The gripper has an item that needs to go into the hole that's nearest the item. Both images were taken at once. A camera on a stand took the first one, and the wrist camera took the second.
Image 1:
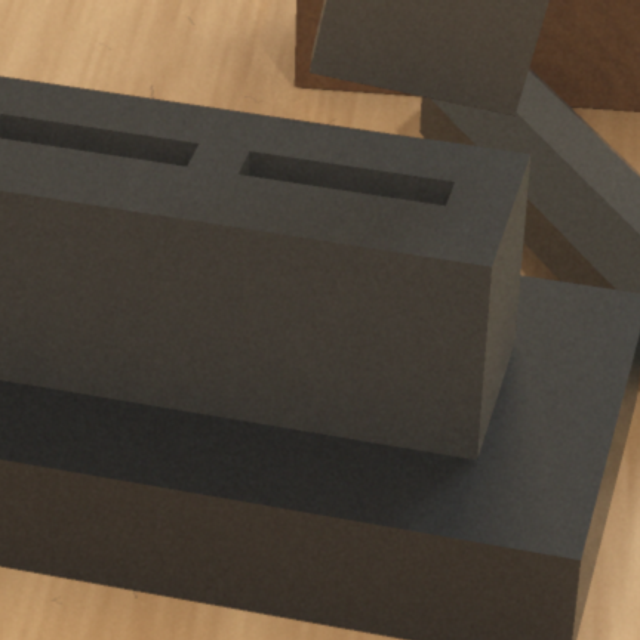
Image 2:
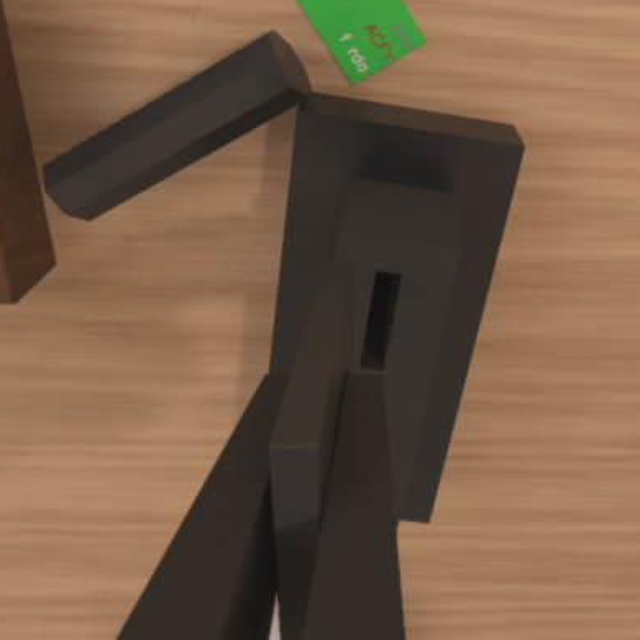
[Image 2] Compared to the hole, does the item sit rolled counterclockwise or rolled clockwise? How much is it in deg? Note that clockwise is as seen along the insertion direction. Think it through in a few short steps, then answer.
Across its leading end, its midline runs from (327, 321) to (353, 321)
Matched to the hole, that would run from (327, 319) to (353, 323)
So it's rolled about 10° counterclockwise
=> 10 degrees counterclockwise

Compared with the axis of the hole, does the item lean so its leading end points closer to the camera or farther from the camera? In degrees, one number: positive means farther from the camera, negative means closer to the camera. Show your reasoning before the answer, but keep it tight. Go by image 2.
If it were straight, the item would be seen about 37° from end-on
It's seen about 27° from end-on
Its back end leans 37 - 27 = 10° closer to the camera, so its leading end points farther from the camera
=> 10

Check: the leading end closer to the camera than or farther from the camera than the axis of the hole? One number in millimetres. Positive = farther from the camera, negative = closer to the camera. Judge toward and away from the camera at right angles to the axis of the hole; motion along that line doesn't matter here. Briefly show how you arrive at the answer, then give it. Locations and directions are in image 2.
Image 2: leading end at (340, 321), hole at (379, 322)
Image 1: leading end at (413, 84), hole at (346, 178)
Let g be the gap along the axis, d the offset away from image 2's camera, and s the offset to the right in image 2
s ≈ -8.1 mm
In image 2 it looks 0.3 mm out along the axis: 0.6 g + 0.8 d + 0.04 s = 0.3
In image 1 it looks 11.6 mm out along the axis: 0.84 g + 0.09 d - 0.53 s = 11.6
Solving: g = 9.4 mm, d = -6.2 mm
=> -6.2
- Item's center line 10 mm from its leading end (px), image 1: (431, 13)
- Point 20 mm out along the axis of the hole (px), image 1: (351, 32)
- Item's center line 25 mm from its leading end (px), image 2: (326, 395)
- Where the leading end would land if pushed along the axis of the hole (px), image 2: (345, 294)
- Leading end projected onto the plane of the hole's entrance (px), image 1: (409, 150)

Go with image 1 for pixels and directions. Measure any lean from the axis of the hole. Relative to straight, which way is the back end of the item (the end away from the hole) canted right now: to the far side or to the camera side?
Camera side

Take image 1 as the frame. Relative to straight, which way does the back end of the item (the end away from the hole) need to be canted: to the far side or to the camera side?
Far side
